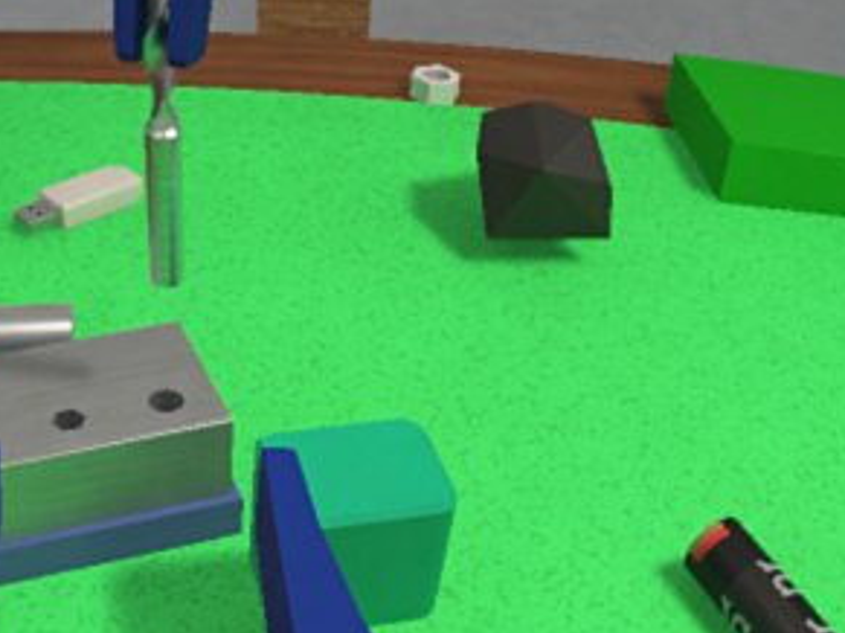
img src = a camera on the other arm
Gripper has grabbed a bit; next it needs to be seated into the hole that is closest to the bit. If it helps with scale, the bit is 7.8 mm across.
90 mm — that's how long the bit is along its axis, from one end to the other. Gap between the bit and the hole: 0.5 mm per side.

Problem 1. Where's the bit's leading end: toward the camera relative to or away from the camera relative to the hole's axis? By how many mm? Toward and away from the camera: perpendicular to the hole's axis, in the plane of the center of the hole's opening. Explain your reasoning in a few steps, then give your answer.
Lower end at (167, 280), hole at (166, 400)
Gap along the axis ≈ 32.2 mm
Pushed straight in, it lands at (168, 393)
Its miss has a component of 7.0 px away from the camera
Scale that way ≈ 2.59 px/mm
Offset = 7.0 / 2.59 = 2.7 mm
Answer: away, 2.7 mm

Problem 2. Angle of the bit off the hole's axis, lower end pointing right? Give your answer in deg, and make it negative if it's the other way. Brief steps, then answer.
Lower end at (167, 280)
50 mm back along its center line: (160, 83)
If it were straight, that would be at (164, 74)
The difference has a component of 4.1 px left
At about 4.99 px/mm, that's 4.1 / 4.99 = 0.8 mm
Its upper end leans asin(0.8 / 50) = 1° that way, so its lower end points right
Answer: 1

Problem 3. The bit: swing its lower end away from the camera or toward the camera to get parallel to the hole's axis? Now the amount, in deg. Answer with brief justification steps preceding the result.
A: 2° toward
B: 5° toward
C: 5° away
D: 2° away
Lower end at (167, 280)
50 mm back along its center line: (160, 83)
If it were straight, that would be at (164, 74)
The difference has a component of 8.3 px toward the camera
At about 1.94 px/mm, that's 8.3 / 1.94 = 4.3 mm
Its upper end leans asin(4.3 / 50) = 5° that way, so its lower end points away from the camera
Answer: B

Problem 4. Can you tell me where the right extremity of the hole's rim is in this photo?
(184, 400)
